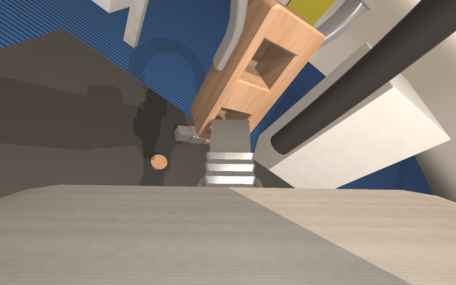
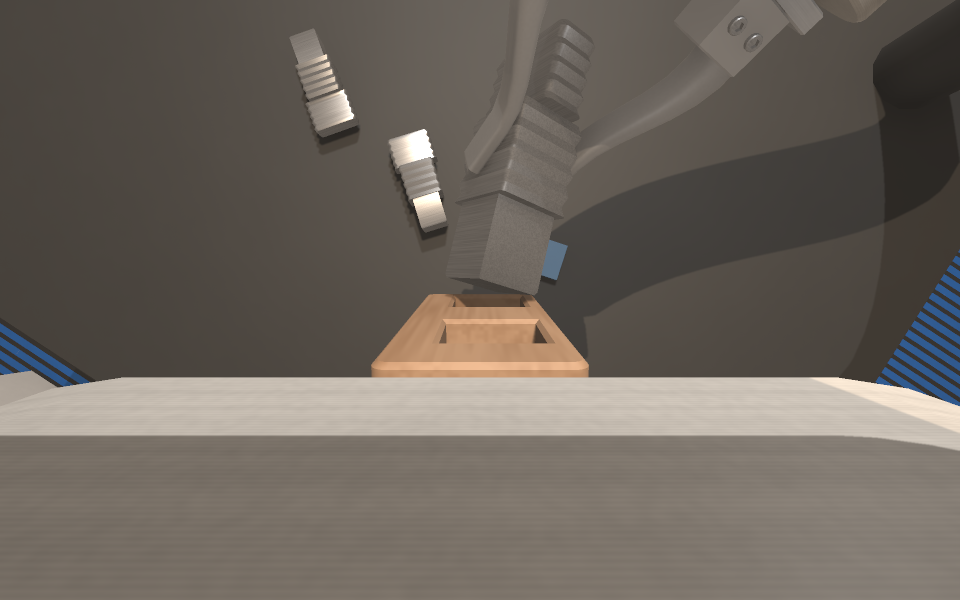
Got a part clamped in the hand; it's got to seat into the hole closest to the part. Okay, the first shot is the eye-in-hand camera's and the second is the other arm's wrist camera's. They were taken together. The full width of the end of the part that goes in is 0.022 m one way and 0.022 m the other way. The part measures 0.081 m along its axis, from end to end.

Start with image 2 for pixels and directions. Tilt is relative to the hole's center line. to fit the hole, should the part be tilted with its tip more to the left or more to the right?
right

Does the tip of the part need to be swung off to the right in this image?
Yes.

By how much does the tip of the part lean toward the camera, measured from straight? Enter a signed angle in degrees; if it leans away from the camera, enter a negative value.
13°

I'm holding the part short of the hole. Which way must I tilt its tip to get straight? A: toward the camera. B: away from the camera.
B
